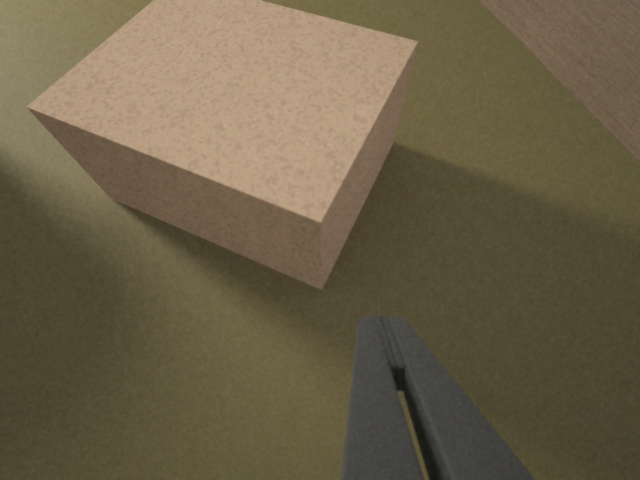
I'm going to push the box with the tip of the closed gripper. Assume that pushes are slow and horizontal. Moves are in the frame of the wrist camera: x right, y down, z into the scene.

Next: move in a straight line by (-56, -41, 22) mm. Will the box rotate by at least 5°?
No.
